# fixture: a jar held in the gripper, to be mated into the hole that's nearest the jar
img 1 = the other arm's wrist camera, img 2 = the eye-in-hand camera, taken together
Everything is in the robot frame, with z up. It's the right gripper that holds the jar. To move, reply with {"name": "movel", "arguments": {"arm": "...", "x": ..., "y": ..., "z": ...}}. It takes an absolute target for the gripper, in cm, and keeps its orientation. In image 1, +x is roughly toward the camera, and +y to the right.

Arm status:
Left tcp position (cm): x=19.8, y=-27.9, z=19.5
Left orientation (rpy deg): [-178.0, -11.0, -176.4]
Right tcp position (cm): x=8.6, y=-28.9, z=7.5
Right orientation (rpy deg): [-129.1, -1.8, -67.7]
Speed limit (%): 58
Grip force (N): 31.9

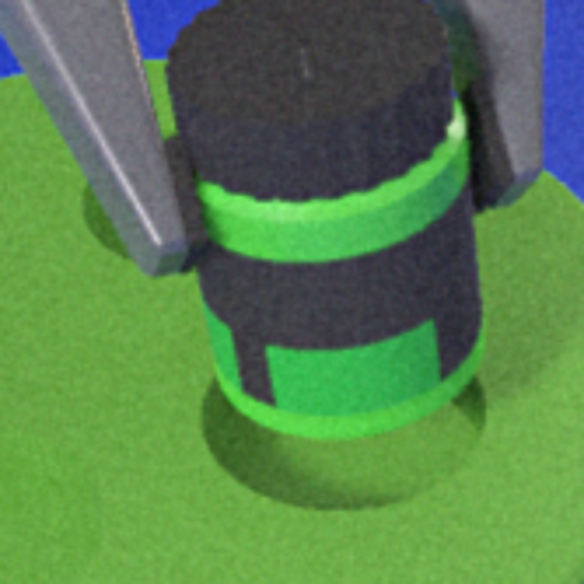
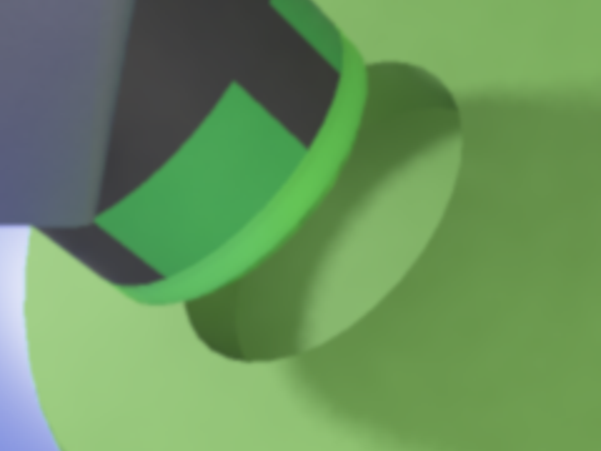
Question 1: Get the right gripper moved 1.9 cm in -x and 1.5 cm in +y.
{"name": "movel", "arguments": {"arm": "right", "x": 6.7, "y": -27.4, "z": 7.5}}
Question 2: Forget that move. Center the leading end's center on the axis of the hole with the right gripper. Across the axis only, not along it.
{"name": "movel", "arguments": {"arm": "right", "x": 8.5, "y": -29.1, "z": 7.5}}
